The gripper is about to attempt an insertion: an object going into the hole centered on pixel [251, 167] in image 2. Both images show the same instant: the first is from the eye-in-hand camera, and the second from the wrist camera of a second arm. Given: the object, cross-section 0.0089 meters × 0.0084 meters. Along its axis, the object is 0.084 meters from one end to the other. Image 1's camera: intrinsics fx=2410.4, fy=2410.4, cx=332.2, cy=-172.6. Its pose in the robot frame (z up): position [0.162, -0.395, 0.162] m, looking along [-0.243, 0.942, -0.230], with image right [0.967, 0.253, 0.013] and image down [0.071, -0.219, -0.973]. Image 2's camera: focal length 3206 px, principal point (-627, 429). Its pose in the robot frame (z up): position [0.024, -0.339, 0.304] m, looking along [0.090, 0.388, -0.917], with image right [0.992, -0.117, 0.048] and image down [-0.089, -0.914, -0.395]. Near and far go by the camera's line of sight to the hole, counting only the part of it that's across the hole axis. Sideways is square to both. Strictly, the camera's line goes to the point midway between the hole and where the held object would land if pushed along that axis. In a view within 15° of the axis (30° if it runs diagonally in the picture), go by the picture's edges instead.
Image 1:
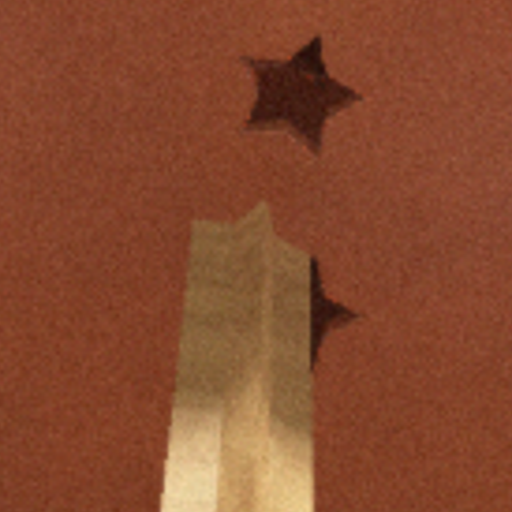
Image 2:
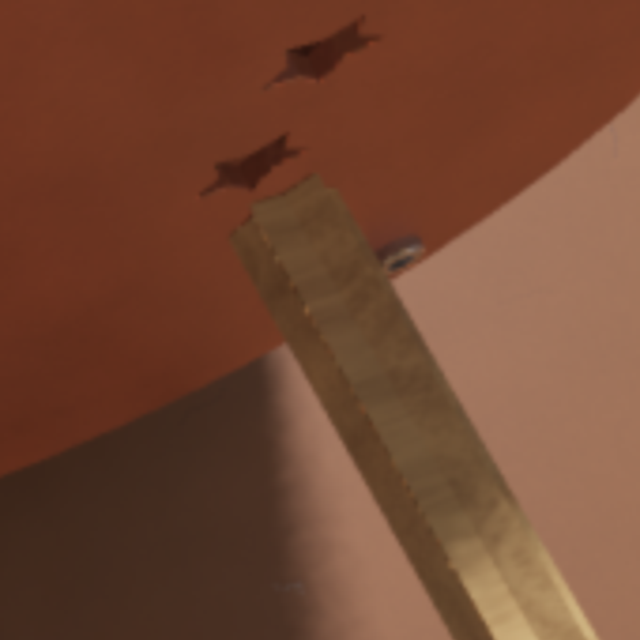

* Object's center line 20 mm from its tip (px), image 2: (409, 429)
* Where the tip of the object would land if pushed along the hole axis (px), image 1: (250, 219)
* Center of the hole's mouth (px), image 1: (294, 315)
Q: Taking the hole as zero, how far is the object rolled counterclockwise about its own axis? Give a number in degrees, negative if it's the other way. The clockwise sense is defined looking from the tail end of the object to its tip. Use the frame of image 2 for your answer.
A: 0
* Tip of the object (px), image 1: (245, 253)
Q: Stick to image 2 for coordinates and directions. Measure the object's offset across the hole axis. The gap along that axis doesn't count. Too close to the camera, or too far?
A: Too close.
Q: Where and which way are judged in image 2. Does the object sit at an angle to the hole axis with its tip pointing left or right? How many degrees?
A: 2° left
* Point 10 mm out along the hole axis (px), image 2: (308, 275)
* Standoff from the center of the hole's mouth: 6 mm
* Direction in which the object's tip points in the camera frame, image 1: [-0.01, -0.23, 0.97]
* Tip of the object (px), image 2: (280, 202)
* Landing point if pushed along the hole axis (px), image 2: (243, 132)
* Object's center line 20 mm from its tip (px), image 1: (239, 377)
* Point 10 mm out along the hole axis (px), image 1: (288, 375)
